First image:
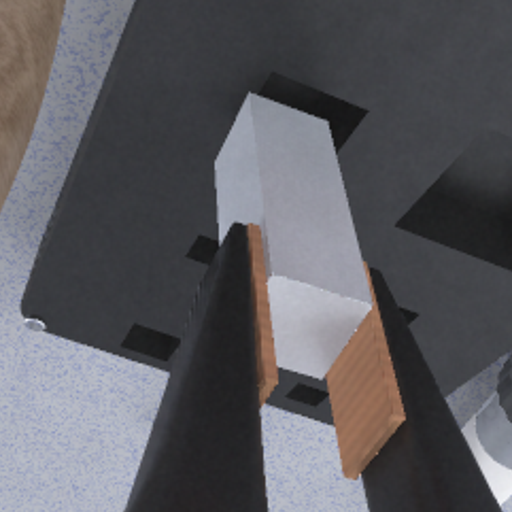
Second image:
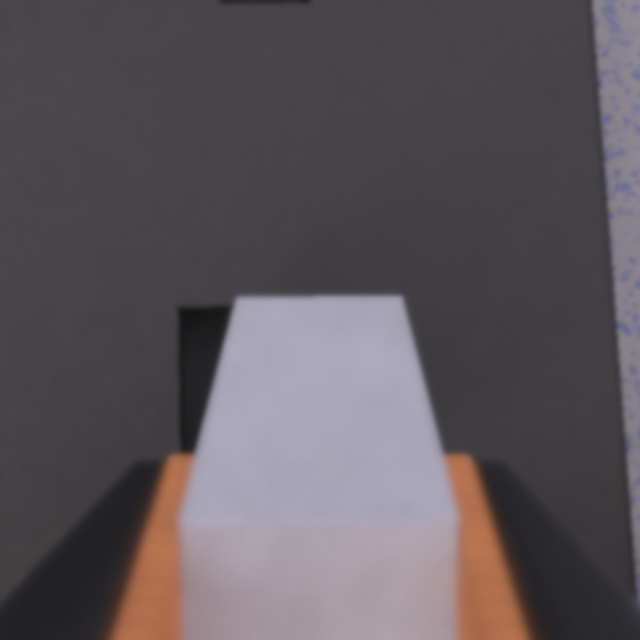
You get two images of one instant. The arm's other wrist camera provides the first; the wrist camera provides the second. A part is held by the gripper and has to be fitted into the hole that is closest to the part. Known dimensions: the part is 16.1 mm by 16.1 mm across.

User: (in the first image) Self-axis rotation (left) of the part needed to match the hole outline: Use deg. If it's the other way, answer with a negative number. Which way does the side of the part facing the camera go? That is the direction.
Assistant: 1
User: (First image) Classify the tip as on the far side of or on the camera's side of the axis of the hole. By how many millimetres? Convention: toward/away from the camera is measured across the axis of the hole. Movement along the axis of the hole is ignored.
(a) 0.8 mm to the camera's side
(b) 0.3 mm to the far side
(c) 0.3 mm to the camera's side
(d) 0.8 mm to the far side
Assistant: d
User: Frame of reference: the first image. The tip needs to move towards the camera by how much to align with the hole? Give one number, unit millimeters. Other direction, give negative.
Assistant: 0.8
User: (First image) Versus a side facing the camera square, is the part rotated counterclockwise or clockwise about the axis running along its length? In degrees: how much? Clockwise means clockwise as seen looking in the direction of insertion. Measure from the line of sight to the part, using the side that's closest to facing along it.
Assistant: 32° clockwise
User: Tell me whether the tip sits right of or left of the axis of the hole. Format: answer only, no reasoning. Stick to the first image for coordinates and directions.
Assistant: Left
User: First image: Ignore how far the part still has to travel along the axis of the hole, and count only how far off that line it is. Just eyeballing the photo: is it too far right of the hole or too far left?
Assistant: It's too far left.
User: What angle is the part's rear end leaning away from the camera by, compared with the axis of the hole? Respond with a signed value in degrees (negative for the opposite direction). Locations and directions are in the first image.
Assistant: -16
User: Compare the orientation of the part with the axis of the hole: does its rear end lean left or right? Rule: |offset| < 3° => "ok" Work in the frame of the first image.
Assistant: Right
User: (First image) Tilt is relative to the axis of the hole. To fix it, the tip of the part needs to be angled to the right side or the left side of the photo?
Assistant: It needs to be angled to the right side.
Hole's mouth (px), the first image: x=298, y=125
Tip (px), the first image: x=270, y=142
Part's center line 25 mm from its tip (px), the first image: x=281, y=218
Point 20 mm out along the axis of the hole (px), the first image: x=286, y=204
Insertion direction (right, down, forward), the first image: [0.16, -0.82, 0.56]
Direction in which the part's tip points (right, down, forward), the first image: [-0.03, -0.64, 0.77]
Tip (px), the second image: x=320, y=376
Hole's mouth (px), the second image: x=276, y=400
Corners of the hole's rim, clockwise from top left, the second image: x=177, y=306, x=368, y=300, x=377, y=496, x=180, y=504
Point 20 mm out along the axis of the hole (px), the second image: x=283, y=400
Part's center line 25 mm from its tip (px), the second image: x=320, y=471
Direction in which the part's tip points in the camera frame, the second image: [0.00, -0.15, 0.99]
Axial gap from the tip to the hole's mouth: 4.7 mm
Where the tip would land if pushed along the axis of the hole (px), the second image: x=317, y=377
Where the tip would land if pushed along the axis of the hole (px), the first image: x=273, y=124
